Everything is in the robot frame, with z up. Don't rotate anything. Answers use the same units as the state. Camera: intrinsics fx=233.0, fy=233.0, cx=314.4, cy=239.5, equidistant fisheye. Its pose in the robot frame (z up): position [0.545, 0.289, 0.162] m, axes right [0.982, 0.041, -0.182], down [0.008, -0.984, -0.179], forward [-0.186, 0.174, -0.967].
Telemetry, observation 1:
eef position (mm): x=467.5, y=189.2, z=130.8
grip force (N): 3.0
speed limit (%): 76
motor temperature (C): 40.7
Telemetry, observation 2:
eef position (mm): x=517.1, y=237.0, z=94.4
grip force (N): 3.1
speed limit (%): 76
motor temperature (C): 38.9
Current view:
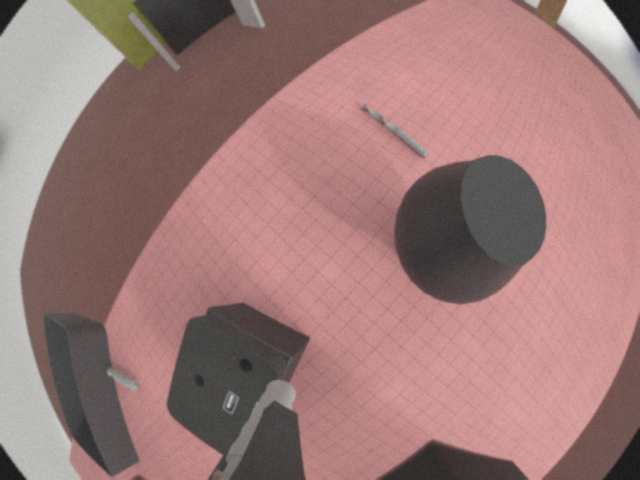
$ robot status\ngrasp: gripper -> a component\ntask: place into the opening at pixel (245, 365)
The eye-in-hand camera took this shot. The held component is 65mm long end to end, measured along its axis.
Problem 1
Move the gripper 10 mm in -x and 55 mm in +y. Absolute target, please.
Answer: x=507.1, y=292.0, z=94.4
